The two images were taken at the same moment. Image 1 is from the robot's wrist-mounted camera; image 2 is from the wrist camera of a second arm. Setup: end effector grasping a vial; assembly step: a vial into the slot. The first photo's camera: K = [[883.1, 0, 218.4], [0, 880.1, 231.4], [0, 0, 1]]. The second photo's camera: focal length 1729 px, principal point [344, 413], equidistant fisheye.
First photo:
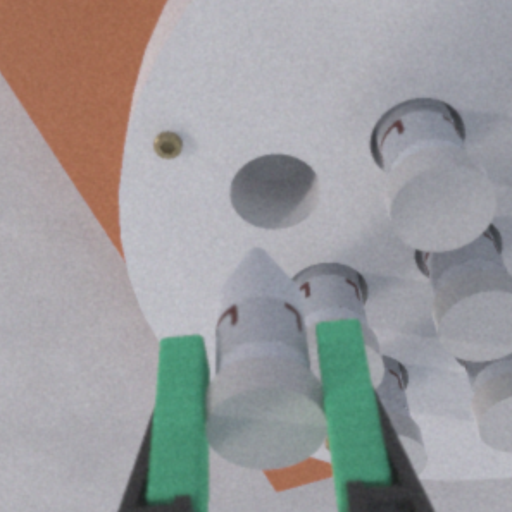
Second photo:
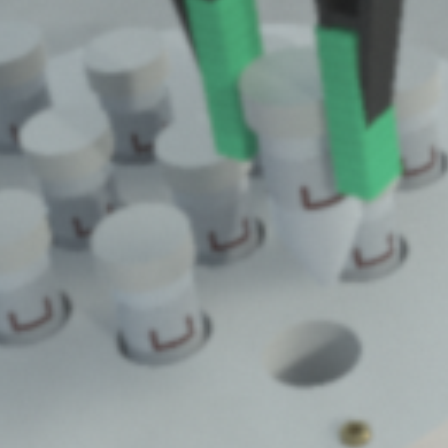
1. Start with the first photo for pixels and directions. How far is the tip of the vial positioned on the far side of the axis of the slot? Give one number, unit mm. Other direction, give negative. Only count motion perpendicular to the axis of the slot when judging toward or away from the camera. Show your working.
The first photo: tip at [256, 255], slot at [275, 192]
The second photo: tip at [326, 280], slot at [311, 353]
Let g be the gap along the axis, d the offset away from the first photo's camera, and s the offset to the right in the first photo
s ≈ -4.3 mm
In the first photo it looks 11.0 mm out along the axis: 0.56 g + 0.83 d + 0.02 s = 11.0
In the second photo it looks 4.5 mm across the axis (right is positive): 0.7 d - 0.72 s = 4.5
Solving: g = 16.8 mm, d = 2.0 mm
Answer: 2.0
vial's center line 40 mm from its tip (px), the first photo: [266, 424]
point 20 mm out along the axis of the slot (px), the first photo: [281, 255]
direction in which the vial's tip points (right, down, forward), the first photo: [0.00, -0.59, 0.81]
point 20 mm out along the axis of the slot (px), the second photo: [297, 264]
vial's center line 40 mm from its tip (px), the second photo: [296, 81]
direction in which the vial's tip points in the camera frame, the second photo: [0.11, 0.72, 0.68]
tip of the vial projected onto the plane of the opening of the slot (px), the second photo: [338, 354]
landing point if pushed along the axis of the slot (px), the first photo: [253, 202]
